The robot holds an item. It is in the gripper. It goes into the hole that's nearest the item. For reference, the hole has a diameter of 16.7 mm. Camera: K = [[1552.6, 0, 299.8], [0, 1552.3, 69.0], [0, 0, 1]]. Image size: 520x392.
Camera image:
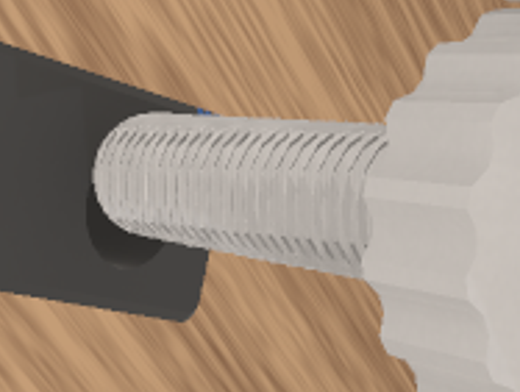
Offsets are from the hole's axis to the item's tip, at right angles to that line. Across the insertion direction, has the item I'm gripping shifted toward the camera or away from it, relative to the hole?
It has shifted toward the camera.
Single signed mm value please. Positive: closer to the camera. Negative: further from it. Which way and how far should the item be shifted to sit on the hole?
-1.1
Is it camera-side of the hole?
Yes.
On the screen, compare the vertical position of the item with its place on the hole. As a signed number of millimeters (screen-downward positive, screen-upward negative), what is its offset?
-4.1 mm
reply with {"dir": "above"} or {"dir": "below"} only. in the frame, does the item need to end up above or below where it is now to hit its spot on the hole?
{"dir": "below"}
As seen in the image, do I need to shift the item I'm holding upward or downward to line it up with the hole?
downward
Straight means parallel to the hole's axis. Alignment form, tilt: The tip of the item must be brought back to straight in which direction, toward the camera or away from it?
The tip must be brought back 18° toward the camera.
